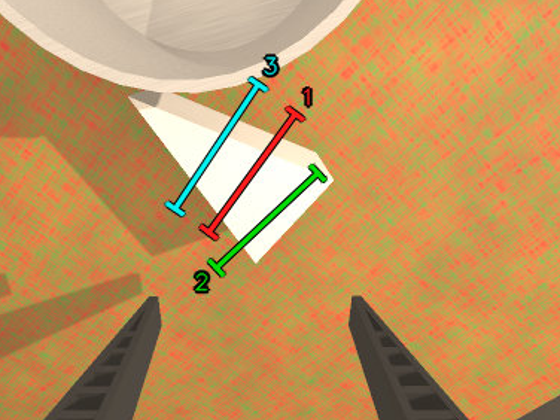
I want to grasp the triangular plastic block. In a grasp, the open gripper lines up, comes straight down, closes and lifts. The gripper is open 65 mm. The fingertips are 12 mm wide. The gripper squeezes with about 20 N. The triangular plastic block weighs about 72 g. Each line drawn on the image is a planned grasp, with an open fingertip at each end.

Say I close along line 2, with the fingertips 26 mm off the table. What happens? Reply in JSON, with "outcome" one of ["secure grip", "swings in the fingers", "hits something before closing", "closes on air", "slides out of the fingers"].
{"outcome": "hits something before closing"}
